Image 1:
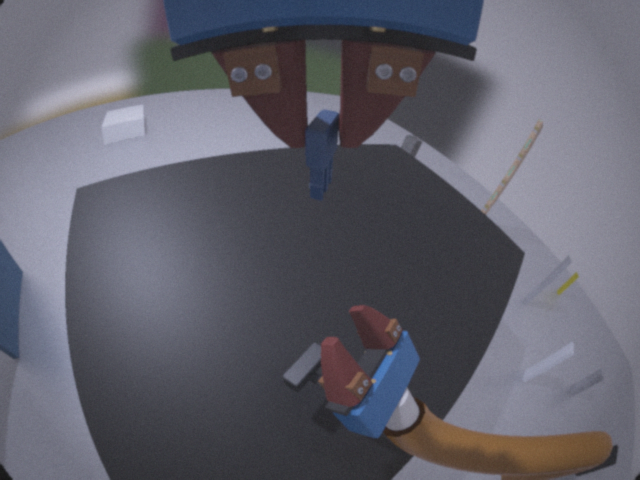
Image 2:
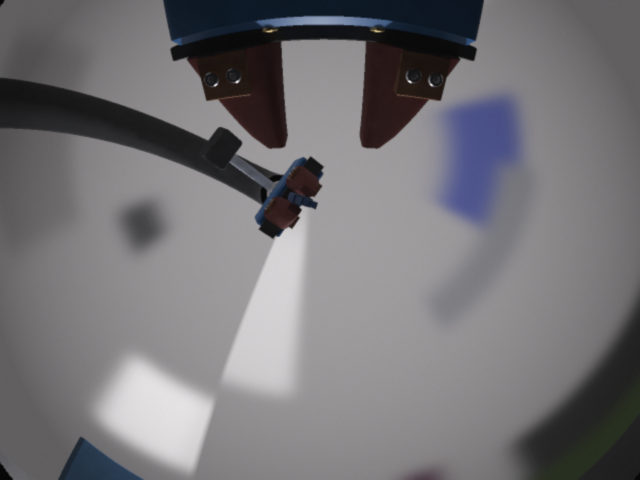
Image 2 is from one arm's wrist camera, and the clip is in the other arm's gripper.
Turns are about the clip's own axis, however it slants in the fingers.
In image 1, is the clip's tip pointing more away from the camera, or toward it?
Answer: away
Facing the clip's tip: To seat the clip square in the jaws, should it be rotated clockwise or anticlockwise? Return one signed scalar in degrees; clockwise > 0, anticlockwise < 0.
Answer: 19
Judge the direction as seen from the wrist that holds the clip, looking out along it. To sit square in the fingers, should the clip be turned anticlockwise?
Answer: yes
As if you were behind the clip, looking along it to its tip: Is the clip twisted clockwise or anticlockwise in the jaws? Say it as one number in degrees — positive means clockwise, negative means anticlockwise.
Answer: 19
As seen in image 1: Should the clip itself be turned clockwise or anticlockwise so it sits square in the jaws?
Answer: anticlockwise
